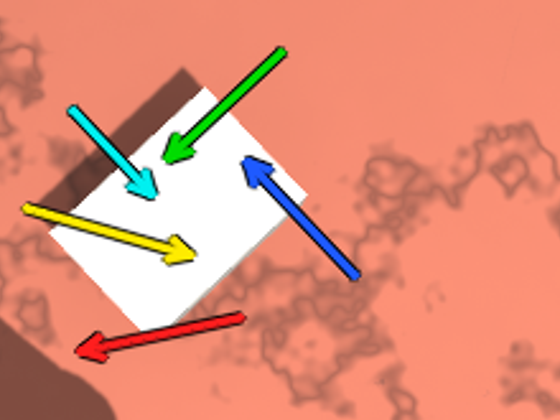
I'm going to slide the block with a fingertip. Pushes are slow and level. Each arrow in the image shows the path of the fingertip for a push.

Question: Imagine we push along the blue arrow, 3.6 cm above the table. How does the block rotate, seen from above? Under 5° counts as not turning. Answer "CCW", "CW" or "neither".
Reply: CCW
